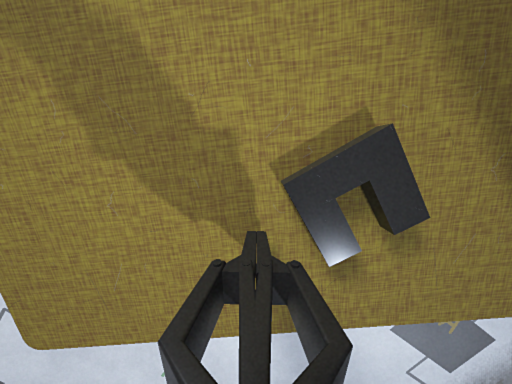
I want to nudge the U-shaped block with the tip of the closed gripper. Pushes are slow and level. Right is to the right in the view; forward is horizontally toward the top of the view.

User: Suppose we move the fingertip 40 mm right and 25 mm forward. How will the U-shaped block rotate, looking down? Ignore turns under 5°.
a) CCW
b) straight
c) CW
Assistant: b

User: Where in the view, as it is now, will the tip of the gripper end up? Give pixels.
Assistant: (313, 212)

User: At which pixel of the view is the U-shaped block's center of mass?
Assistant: (350, 194)

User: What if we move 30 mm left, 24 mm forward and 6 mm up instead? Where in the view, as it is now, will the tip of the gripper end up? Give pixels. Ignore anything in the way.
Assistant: (211, 215)
